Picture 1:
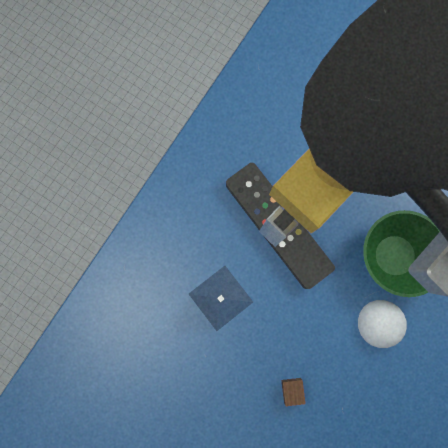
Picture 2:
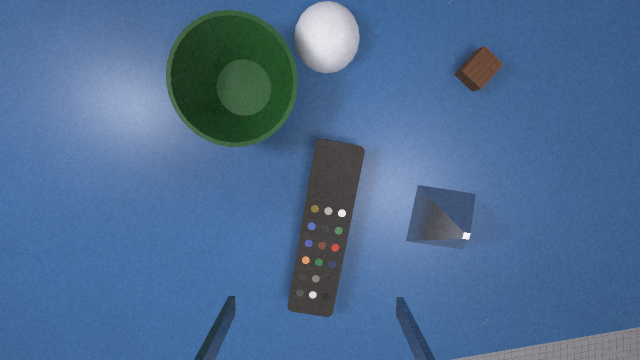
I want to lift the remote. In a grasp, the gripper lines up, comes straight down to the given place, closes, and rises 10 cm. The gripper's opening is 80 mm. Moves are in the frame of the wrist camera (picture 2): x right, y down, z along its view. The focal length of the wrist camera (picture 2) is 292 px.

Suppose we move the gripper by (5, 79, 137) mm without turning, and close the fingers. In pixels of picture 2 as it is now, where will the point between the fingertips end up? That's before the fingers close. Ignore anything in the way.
(323, 325)

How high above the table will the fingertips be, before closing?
7 mm

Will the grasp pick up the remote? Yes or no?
No

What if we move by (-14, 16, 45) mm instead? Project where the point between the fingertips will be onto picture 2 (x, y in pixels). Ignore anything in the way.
(295, 299)

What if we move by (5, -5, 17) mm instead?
(325, 283)

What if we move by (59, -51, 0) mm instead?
(434, 203)

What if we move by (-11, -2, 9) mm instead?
(296, 292)

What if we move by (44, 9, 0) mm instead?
(403, 322)

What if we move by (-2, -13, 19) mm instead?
(312, 267)

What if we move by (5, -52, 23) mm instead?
(324, 198)

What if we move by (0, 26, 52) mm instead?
(317, 309)
